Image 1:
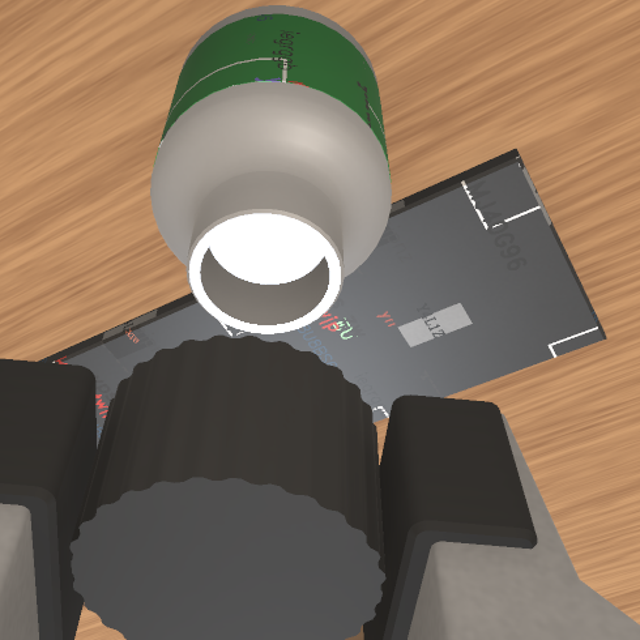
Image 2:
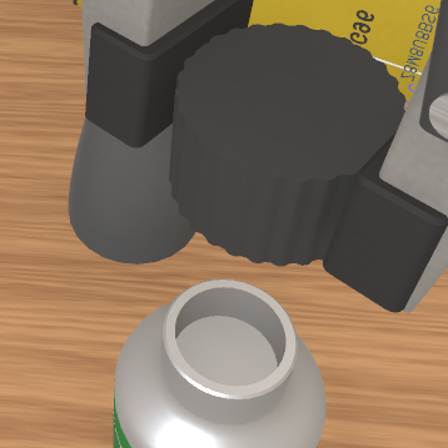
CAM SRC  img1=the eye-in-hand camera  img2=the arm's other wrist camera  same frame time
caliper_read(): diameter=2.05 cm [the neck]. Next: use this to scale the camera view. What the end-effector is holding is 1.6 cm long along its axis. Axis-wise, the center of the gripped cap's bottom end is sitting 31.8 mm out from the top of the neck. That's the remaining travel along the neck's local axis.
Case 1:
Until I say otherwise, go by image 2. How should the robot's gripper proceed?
Shift the gripped cap 0.9 mm left and 5.0 mm toward the camera. Then guide it straight on.
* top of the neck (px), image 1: [264, 276]
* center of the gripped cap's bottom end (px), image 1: [241, 436]
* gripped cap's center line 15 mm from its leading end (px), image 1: [226, 573]
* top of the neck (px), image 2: [229, 334]
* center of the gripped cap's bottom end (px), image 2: [270, 181]
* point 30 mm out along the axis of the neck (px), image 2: [254, 217]
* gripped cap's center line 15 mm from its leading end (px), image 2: [287, 100]
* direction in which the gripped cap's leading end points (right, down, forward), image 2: [0.06, 0.69, 0.72]
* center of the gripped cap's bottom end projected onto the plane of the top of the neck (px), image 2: [242, 308]
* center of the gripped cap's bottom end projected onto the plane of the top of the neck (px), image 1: [258, 244]
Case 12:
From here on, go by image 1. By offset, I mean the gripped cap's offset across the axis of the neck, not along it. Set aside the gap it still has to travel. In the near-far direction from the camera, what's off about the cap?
It's too near the camera.
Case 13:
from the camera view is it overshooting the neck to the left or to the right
to the left
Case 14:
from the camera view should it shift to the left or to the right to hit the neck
to the right
